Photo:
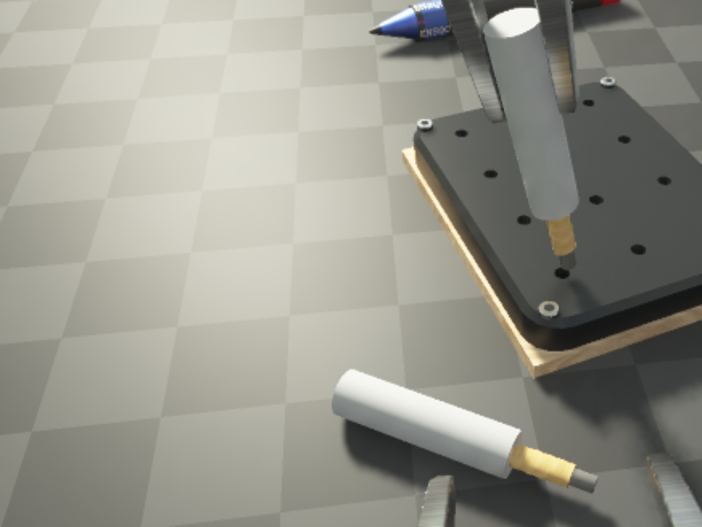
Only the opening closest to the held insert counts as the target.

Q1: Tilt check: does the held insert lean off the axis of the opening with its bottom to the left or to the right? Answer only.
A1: right

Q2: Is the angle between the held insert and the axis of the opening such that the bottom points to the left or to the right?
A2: right

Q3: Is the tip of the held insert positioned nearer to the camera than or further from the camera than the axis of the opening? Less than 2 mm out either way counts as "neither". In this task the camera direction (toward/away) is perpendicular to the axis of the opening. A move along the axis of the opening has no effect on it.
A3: neither

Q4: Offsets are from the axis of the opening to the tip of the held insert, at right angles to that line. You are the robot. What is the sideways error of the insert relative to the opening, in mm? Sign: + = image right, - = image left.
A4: +1.5 mm

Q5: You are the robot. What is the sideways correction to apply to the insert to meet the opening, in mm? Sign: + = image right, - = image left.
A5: -1.5 mm

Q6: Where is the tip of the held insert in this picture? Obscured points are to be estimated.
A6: (568, 264)

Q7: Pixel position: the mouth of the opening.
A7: (562, 273)

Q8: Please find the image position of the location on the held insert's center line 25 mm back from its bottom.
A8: (551, 188)

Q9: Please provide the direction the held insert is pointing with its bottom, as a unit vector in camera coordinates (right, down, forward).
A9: [0.25, 0.65, 0.72]

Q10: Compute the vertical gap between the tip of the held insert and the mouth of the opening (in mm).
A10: 3.4

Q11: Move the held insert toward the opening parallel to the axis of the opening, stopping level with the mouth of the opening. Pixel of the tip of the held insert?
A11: (567, 273)
